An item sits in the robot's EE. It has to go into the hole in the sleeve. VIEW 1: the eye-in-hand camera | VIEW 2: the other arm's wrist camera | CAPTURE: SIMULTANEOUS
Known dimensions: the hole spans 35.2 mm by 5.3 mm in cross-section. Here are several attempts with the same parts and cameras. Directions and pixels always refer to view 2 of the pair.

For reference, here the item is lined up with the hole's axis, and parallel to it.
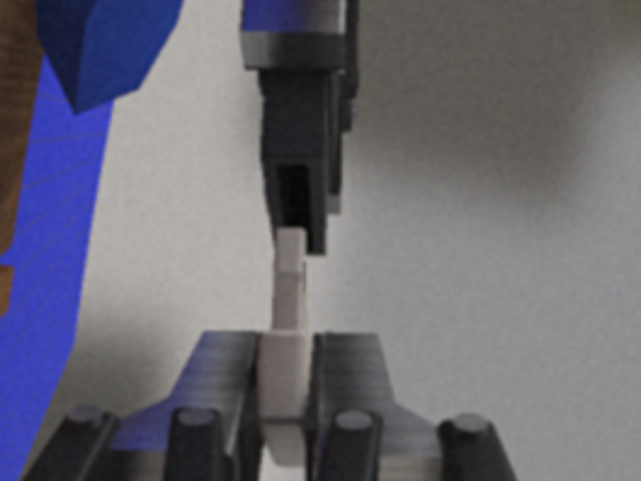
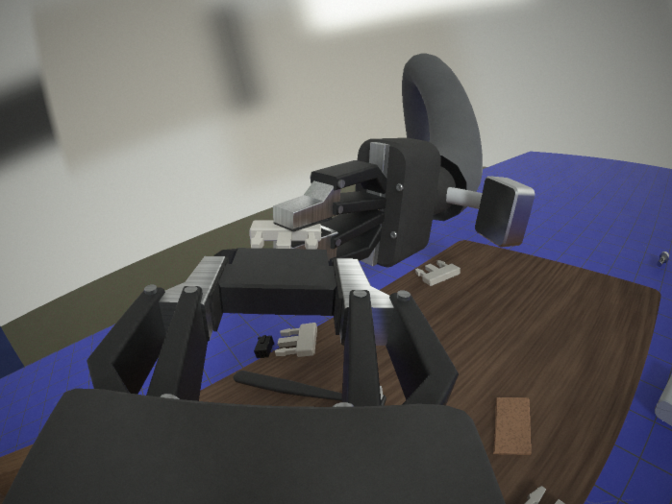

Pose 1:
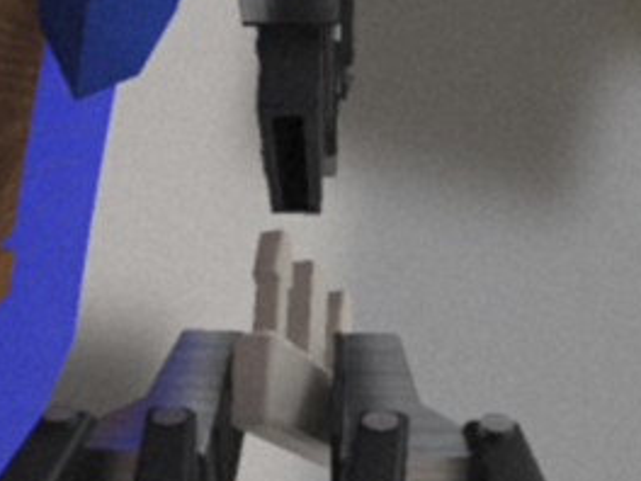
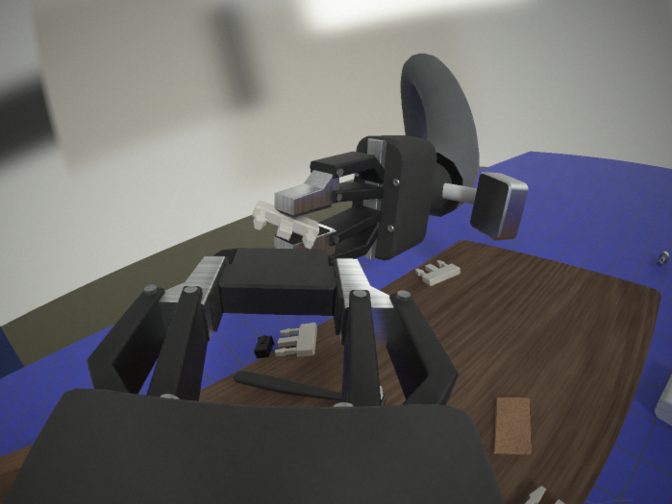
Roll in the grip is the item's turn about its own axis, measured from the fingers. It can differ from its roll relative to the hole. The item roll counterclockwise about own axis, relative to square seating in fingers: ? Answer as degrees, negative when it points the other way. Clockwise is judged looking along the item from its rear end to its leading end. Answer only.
+21

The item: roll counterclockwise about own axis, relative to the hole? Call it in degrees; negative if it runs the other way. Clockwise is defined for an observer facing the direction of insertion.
+21
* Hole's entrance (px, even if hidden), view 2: (282, 258)
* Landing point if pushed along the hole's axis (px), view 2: (281, 250)
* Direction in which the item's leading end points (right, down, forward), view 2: [0.00, 0.46, -0.89]

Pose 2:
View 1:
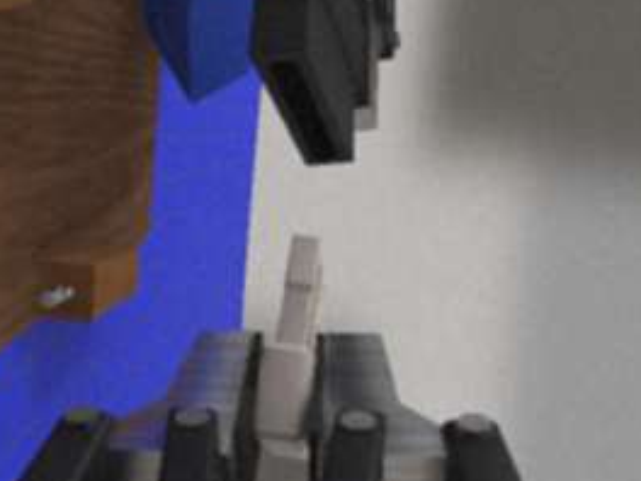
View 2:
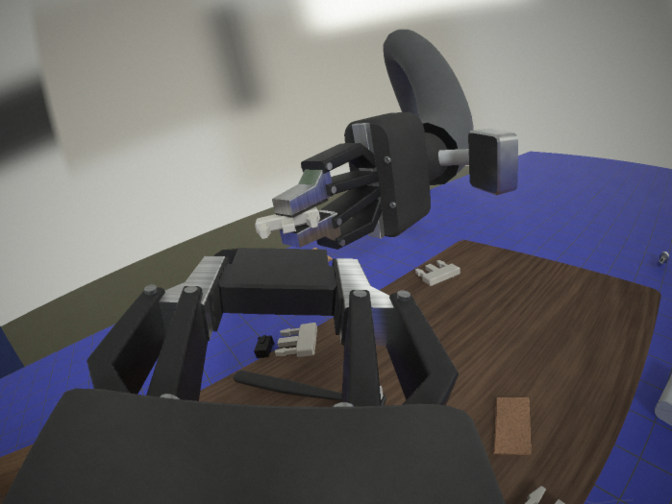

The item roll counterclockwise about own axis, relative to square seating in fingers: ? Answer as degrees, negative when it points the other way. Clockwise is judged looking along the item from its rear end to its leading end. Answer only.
0

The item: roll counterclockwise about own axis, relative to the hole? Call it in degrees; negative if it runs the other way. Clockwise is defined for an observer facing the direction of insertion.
-13
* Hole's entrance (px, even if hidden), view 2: (282, 258)
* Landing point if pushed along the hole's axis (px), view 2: (286, 253)
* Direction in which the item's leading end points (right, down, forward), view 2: [0.08, 0.35, -0.93]

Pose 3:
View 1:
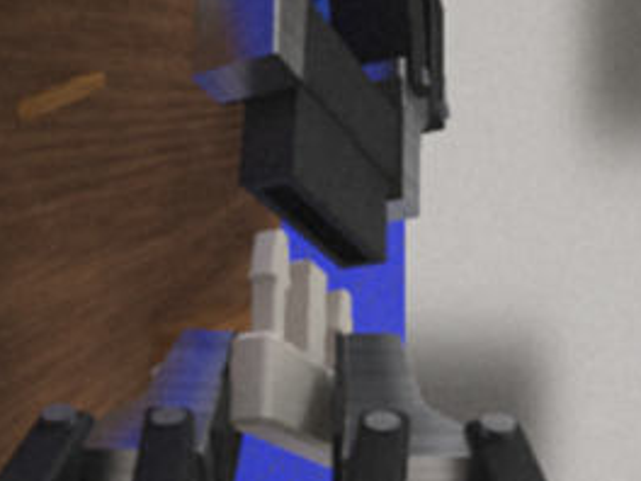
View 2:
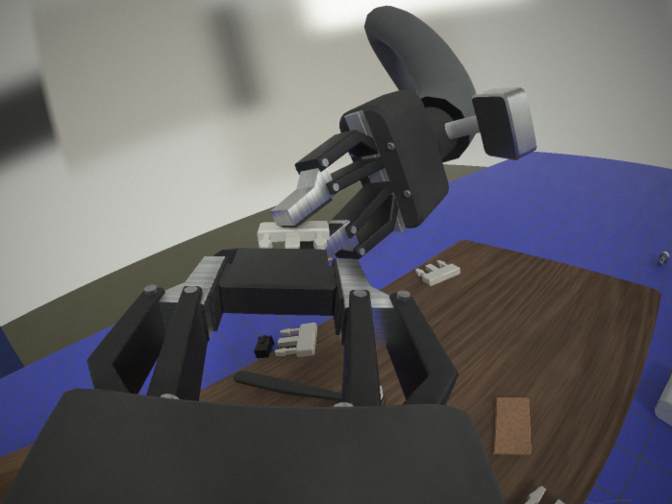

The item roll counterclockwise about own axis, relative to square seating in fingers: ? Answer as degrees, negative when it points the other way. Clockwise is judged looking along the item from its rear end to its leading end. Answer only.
+22

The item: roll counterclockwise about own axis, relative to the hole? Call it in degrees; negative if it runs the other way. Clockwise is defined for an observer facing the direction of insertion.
-3
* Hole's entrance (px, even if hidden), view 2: (282, 258)
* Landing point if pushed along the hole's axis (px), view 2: (291, 258)
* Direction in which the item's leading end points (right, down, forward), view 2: [0.00, 0.47, -0.88]
